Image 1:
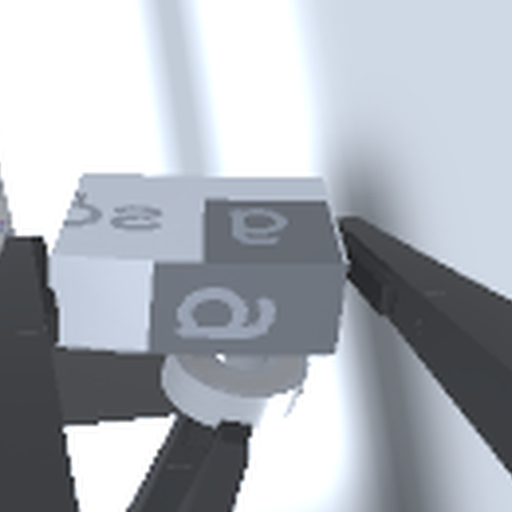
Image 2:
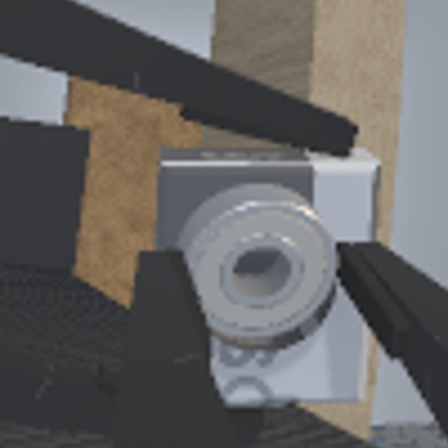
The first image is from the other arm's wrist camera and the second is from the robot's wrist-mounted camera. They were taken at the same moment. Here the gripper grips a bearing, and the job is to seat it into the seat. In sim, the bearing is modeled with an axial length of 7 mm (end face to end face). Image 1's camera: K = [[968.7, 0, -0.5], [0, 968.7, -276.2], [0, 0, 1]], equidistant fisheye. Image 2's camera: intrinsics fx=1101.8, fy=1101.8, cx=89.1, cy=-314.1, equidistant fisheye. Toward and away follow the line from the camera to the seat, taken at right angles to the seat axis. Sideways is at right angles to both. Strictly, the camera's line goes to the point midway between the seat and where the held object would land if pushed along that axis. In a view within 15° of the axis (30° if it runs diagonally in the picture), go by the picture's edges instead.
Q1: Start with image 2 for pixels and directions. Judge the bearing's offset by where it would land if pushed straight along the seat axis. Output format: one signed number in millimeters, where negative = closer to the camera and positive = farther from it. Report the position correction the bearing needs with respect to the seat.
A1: 8.0
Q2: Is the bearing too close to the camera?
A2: Yes.
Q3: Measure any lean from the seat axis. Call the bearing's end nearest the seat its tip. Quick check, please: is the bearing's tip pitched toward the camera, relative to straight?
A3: Yes
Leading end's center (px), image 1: (241, 353)
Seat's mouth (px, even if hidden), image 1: (197, 306)
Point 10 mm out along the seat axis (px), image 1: (192, 359)
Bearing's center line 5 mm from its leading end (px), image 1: (233, 376)
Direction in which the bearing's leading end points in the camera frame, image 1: [0.16, -0.99, -0.05]
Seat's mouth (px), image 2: (264, 286)
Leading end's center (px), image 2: (251, 251)
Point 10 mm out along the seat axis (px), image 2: (271, 304)
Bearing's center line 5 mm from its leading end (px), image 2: (258, 265)
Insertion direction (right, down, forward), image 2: [0.05, 0.26, 0.96]
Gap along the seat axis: 6.8 mm
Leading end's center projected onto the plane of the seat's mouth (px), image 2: (247, 241)
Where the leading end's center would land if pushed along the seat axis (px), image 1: (245, 316)
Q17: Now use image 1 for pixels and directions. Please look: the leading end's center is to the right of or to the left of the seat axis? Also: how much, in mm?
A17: 7.5 mm right
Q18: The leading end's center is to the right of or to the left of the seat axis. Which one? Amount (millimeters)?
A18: 7.5 mm right
